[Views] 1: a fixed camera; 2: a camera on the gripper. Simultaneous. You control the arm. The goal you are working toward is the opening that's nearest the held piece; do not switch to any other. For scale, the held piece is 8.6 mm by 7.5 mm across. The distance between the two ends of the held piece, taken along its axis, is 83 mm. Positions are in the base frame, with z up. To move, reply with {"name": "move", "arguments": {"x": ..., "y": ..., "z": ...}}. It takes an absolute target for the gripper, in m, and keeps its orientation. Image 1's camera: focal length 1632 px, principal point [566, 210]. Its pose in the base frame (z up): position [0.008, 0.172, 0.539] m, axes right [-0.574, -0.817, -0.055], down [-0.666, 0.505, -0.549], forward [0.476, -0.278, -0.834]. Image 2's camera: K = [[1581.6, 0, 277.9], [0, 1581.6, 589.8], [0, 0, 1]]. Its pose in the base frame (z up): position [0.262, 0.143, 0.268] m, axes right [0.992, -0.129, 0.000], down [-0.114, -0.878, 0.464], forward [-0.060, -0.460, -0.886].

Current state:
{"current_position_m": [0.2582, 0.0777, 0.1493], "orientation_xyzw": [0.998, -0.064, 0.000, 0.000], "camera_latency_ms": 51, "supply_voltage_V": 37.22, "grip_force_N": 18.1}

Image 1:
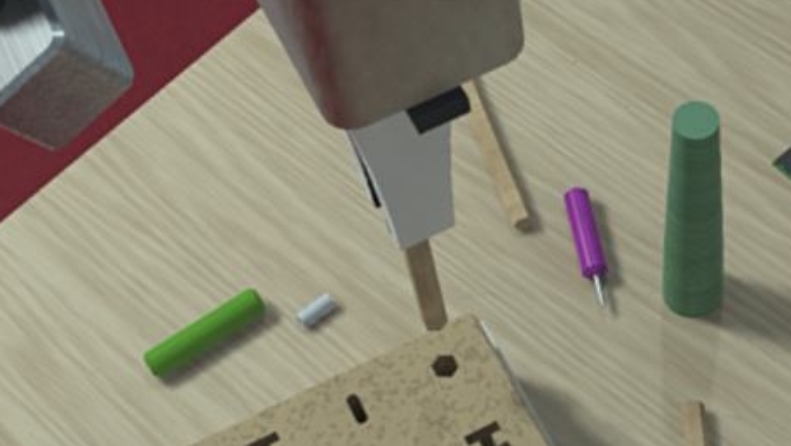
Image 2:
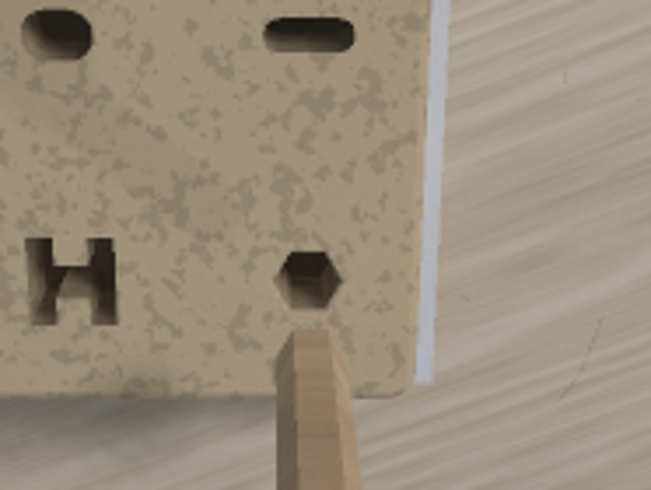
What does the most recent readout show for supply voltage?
37.22 V
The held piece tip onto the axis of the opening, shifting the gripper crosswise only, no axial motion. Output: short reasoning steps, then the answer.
Now at [0.2582, 0.0777, 0.1493]
Move by [0.0001, 0.0003, 0.0000]
x: 0.2582 + 0.0001 = 0.2583
y: 0.0777 + 0.0003 = 0.0780
z: 0.1493 + 0.0000 = 0.1493
Answer: {"name": "move", "arguments": {"x": 0.2583, "y": 0.0780, "z": 0.1493}}
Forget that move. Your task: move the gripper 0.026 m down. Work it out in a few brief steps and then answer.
Now at [0.2582, 0.0777, 0.1493]
Move by [0.0000, 0.0000, -0.0260]
x: 0.2582 + 0.0000 = 0.2582
y: 0.0777 + 0.0000 = 0.0777
z: 0.1493 - 0.0260 = 0.1233
Answer: {"name": "move", "arguments": {"x": 0.2582, "y": 0.0777, "z": 0.1233}}
